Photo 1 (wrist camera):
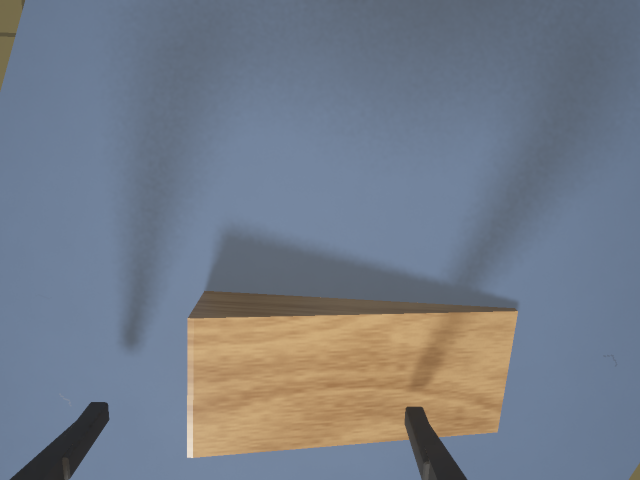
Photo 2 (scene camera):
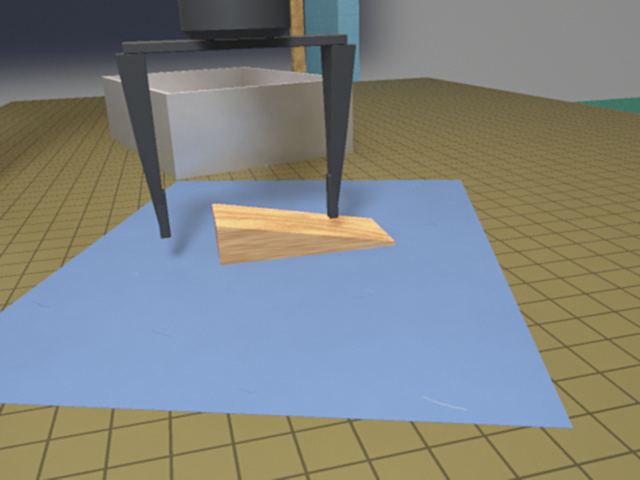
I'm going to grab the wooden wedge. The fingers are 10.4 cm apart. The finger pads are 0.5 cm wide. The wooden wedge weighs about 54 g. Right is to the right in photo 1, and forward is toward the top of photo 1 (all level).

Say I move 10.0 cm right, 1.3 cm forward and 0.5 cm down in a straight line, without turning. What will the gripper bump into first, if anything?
The wooden wedge
